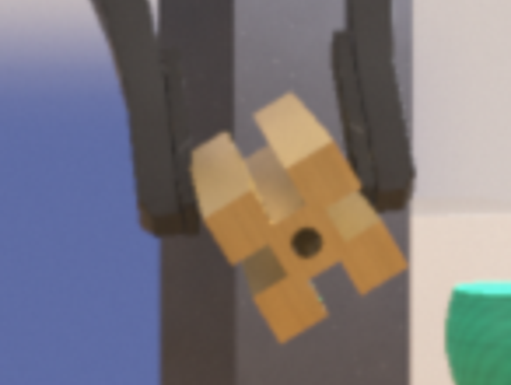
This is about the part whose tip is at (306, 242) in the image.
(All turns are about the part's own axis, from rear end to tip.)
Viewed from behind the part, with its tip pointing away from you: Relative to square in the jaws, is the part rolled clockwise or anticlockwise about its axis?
Clockwise
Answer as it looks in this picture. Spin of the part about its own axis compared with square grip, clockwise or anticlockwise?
Anticlockwise
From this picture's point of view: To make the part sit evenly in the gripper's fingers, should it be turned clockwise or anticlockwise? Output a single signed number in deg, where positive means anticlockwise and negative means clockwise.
-25
